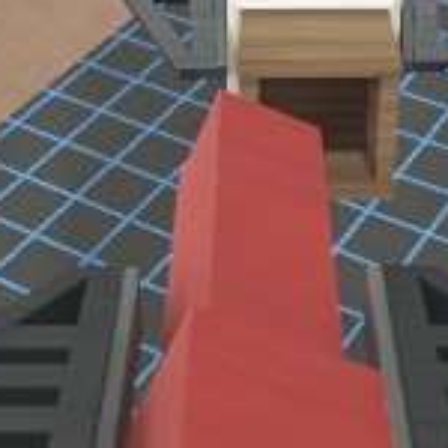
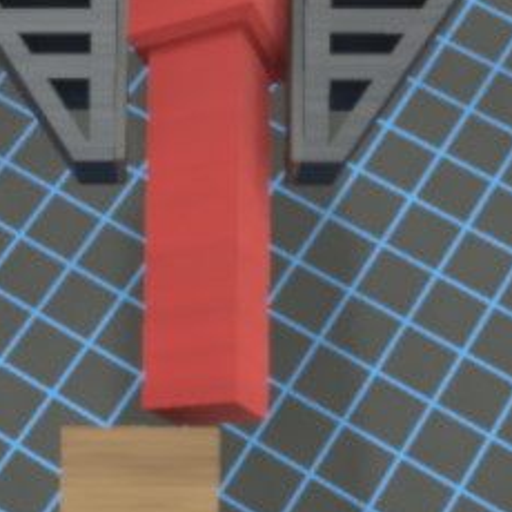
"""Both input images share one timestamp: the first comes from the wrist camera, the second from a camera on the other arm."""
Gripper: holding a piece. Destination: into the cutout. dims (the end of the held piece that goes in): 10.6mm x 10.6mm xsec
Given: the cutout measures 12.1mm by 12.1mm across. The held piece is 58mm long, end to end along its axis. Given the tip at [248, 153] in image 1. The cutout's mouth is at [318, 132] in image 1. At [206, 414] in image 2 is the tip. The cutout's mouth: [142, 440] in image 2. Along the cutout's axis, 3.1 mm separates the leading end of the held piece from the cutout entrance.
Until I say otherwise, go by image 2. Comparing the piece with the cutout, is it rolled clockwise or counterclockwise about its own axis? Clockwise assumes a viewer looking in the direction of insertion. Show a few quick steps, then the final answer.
Across its tip, its midline runs from [162, 418] to [252, 411]
Matched to the cutout, that would run from [158, 414] to [254, 415]
So it's rolled about 24° clockwise
=> Clockwise

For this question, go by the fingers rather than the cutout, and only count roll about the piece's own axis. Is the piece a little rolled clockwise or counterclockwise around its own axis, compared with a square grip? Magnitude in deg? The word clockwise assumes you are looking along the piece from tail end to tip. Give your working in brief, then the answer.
Across its tip, its midline runs from [162, 418] to [252, 411]
Square in the fingers, that would run from [158, 414] to [254, 415]
So it's rolled about 24° clockwise
=> 24° clockwise

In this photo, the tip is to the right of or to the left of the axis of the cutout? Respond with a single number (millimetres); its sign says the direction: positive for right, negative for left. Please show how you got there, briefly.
Tip at [206, 414], cutout at [142, 440]
Gap along the axis ≈ 3.1 mm
Pushed straight in, it lands at [206, 442]
Its miss has a component of 64.2 px right
Scale that way ≈ 9.13 px/mm
Offset = 64.2 / 9.13 = 7.0 mm
=> 7.0

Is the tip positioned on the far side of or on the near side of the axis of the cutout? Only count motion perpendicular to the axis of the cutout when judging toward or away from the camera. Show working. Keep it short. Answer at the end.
Image 2: tip at [206, 414], cutout at [142, 440]
Image 1: tip at [248, 153], cutout at [318, 132]
Let g be the gap along the axis, d the offset away from image 2's camera, and s the offset to the right in image 2
s ≈ 7.0 mm
In image 2 it looks 3.0 mm out along the axis: 0.98 g - 0.18 d + 0.01 s = 3.0
In image 1 it looks 1.3 mm out along the axis: 0.45 g + 0.89 d - 0.12 s = 1.3
Solving: g = 3.1 mm, d = 0.8 mm
=> Far side
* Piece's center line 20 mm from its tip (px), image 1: [248, 261]
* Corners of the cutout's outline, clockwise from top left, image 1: [258, 77], [381, 76], [375, 184], [258, 184]
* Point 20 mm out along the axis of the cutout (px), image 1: [329, 234]
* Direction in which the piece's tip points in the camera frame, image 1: [0.00, -0.52, 0.86]
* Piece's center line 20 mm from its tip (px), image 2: [208, 237]
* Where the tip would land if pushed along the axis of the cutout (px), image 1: [248, 138]
